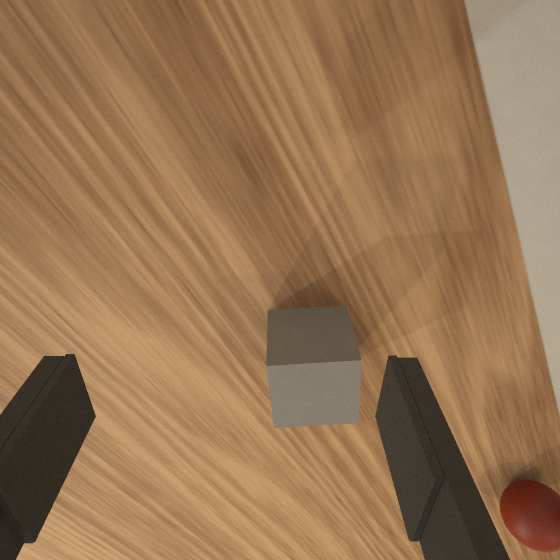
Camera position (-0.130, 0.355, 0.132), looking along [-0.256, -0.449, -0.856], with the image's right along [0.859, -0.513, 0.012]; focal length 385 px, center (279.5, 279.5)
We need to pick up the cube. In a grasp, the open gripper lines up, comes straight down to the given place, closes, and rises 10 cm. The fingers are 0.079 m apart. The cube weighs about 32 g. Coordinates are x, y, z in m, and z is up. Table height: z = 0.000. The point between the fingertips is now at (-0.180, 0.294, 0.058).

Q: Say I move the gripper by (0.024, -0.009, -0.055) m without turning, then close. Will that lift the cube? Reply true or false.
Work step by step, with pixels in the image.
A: Open fingertips: (208, 269) and (412, 271)
Their height above the table: 0.003 m
Way in: clear.
Between the pads: nothing. They close 0.007 m to the side of it.
Answer: false

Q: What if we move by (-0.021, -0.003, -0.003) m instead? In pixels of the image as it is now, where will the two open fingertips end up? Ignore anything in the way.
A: (44, 413) and (315, 413)

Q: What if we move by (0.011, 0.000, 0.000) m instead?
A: (118, 369) and (420, 371)

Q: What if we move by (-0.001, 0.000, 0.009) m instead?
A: (67, 415) and (384, 415)

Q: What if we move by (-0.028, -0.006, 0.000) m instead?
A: (32, 435) and (301, 435)

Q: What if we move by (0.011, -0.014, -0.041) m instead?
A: (181, 314) and (396, 315)

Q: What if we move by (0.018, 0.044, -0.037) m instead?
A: (74, 171) and (349, 175)

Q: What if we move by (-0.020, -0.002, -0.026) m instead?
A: (80, 352) and (311, 353)
